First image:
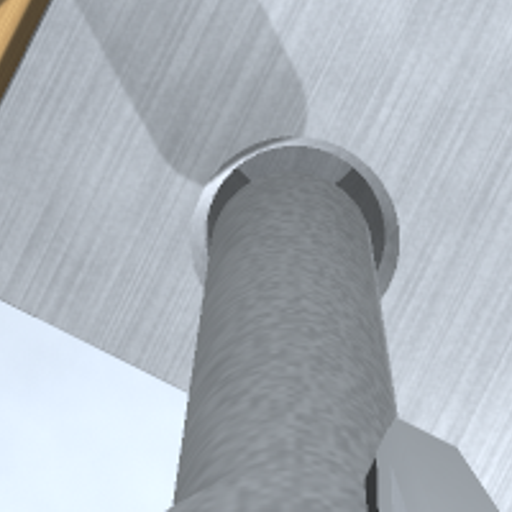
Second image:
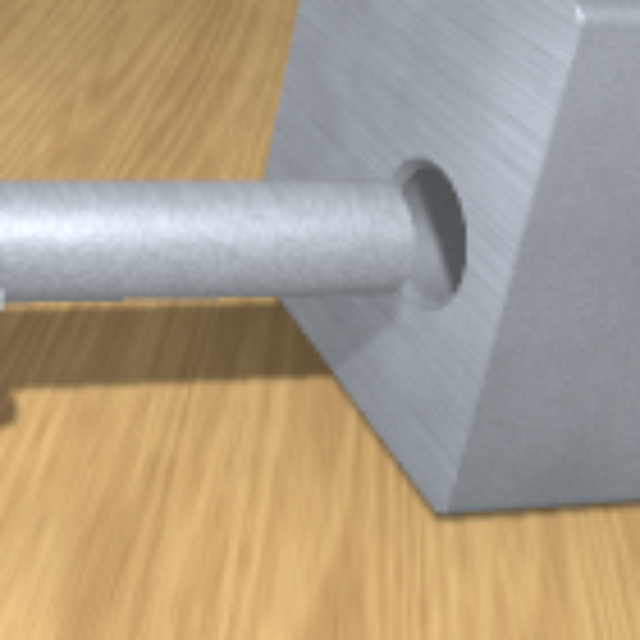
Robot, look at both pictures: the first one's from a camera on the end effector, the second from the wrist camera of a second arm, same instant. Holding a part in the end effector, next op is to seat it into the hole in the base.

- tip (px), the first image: (291, 251)
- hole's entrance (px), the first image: (295, 240)
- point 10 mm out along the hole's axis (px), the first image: (295, 269)
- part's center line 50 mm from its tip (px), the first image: (292, 452)
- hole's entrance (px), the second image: (421, 233)
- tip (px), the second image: (383, 236)
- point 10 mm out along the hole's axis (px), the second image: (375, 234)
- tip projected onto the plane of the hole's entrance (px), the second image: (417, 235)
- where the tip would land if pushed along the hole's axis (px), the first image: (291, 230)
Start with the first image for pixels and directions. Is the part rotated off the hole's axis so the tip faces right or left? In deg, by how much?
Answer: 0 degrees
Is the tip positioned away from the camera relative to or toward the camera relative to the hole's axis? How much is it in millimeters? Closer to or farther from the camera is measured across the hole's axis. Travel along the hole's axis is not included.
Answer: toward, 1 mm
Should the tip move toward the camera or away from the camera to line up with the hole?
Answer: away
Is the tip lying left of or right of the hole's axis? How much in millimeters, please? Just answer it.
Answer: left, 1 mm
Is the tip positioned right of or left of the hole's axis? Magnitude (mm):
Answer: left, 1 mm
